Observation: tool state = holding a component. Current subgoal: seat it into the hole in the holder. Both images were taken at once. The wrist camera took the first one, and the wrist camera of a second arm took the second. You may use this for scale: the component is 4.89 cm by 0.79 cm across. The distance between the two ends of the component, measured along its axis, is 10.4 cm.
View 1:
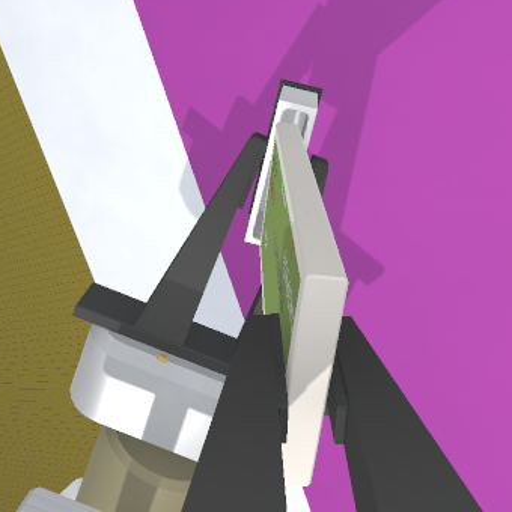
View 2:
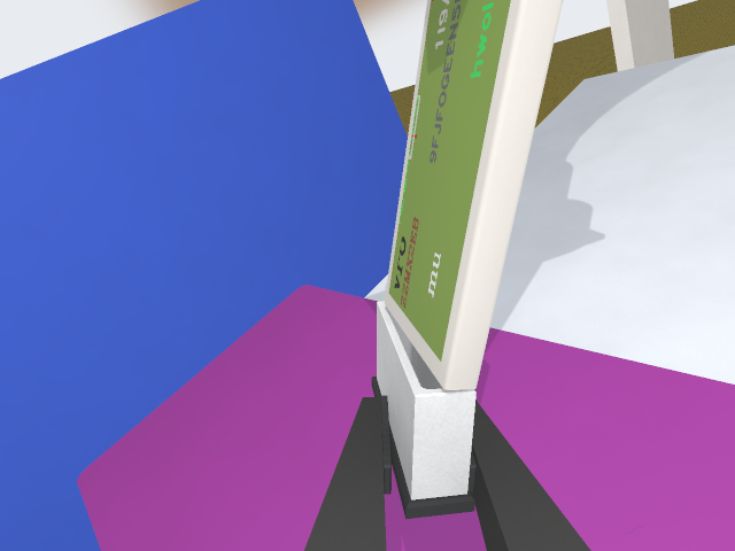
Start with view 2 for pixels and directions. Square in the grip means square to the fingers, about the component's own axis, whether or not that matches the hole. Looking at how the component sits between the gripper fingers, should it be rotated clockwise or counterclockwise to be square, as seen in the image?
Counterclockwise
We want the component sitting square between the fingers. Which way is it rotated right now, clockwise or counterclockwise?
Right now it's rotated clockwise, by 5°.
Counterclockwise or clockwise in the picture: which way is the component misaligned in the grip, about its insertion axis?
clockwise
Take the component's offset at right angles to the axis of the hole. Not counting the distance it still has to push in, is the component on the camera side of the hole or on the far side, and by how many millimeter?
On the camera side, 3.4 mm.
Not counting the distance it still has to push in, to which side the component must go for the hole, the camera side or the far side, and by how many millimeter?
To the far side, 3.4 mm.
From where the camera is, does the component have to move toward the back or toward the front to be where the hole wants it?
back
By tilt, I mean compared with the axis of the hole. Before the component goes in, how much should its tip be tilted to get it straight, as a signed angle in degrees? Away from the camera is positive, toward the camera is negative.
+2°
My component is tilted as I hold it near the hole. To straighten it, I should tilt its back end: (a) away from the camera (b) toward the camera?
b
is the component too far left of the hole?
no
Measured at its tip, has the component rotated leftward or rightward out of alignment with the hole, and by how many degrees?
Leftward, 7°
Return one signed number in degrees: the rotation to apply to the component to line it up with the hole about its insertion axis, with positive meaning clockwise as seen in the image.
6
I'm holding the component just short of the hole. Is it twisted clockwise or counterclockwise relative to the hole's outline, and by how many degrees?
Counterclockwise, 6 degrees.
